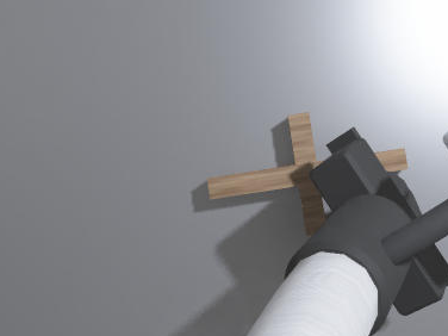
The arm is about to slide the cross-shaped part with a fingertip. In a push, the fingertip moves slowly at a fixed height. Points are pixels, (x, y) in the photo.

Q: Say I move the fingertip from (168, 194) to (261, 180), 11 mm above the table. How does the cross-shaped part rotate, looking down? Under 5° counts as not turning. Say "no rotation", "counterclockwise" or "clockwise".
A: no rotation
